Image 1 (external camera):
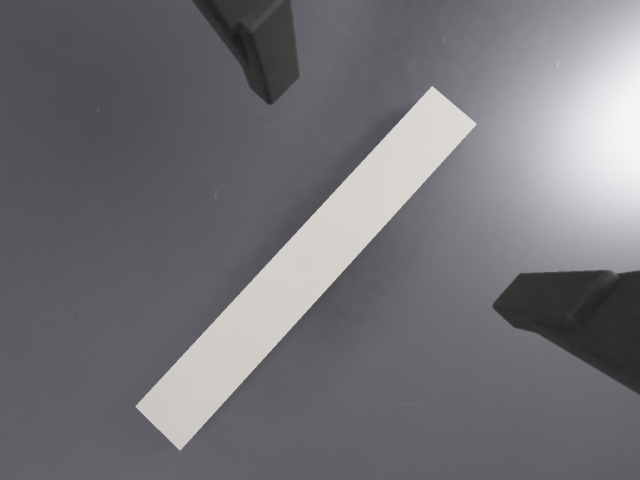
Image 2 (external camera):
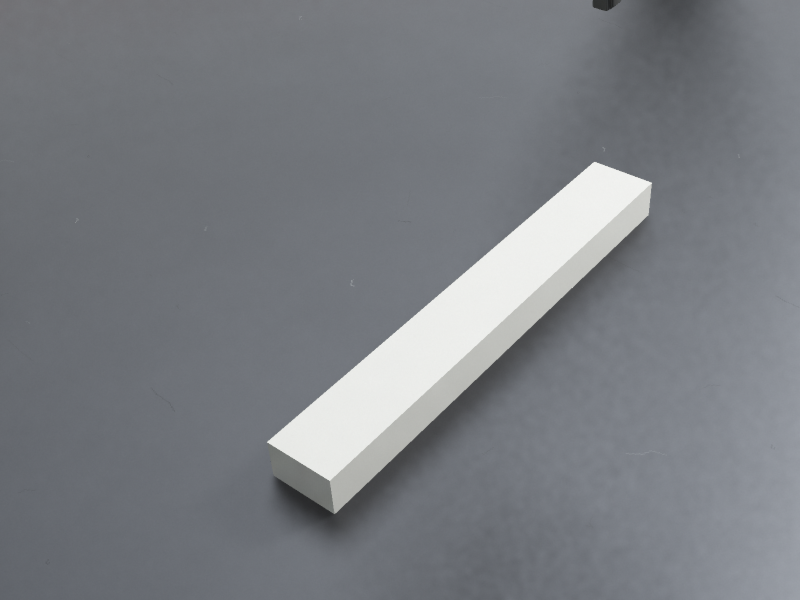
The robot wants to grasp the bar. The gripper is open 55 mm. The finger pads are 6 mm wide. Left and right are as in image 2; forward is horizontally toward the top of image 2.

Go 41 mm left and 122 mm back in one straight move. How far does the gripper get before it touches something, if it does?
All the way
